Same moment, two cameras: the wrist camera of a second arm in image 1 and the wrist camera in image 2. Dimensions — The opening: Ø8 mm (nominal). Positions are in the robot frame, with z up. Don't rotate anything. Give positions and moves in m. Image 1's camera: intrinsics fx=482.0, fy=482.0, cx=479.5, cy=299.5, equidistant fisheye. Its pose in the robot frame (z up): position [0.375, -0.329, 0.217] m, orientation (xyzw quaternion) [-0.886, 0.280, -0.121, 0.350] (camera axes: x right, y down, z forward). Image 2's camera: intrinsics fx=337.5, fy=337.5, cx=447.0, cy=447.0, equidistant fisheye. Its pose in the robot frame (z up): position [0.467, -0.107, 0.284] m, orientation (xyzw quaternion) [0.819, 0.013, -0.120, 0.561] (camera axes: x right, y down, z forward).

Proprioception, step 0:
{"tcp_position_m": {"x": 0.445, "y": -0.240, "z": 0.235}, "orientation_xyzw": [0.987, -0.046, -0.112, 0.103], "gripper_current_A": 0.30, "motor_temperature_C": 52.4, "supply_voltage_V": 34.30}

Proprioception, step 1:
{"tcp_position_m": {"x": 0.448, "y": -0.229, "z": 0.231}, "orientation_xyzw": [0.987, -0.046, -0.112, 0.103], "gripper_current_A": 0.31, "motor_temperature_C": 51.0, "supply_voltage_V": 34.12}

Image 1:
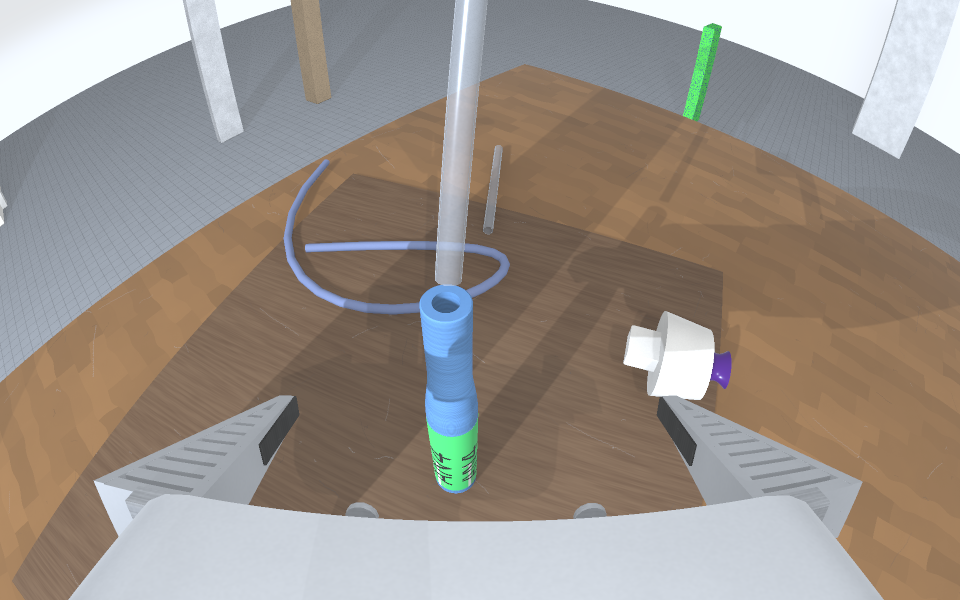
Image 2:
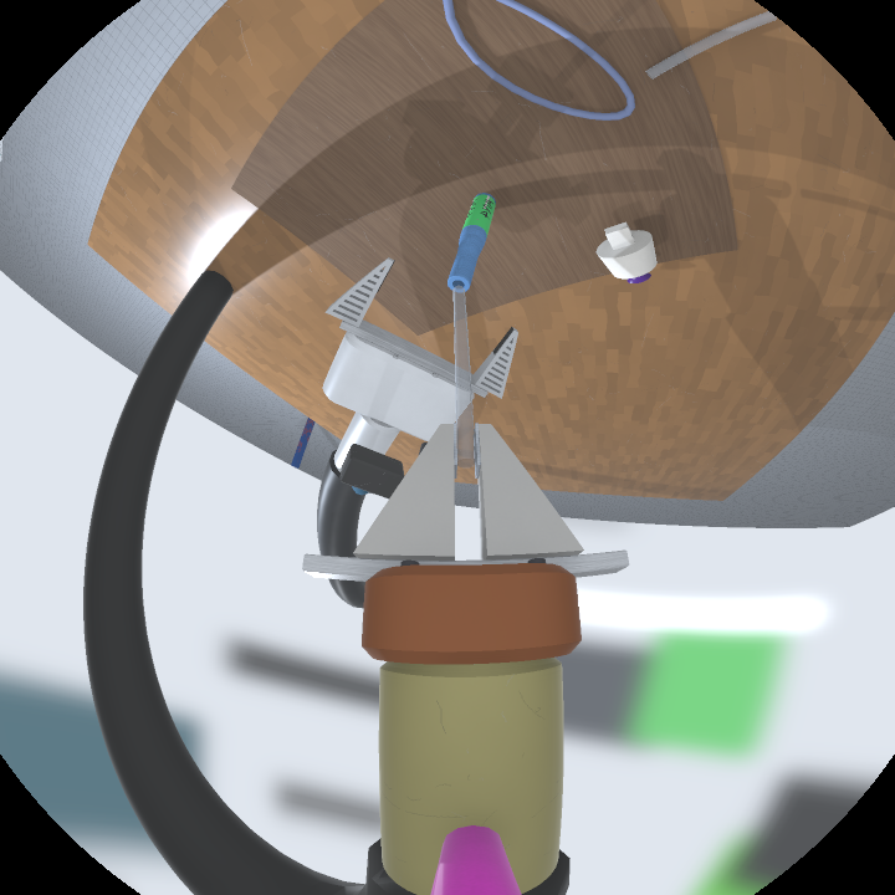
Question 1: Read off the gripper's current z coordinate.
0.231
